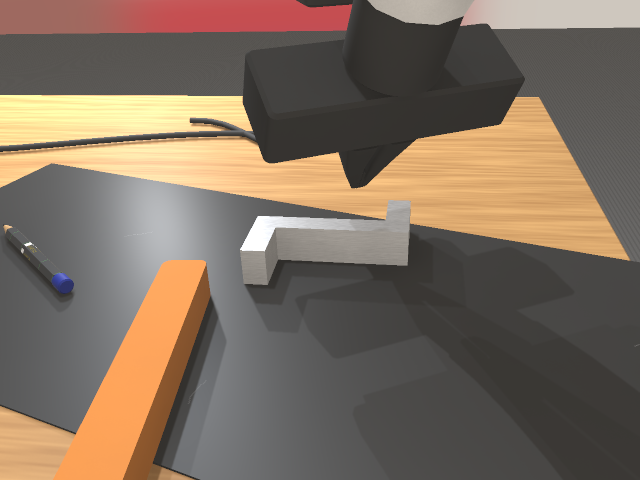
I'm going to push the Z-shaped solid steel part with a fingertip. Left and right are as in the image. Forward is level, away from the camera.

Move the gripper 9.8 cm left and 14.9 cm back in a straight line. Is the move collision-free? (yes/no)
yes
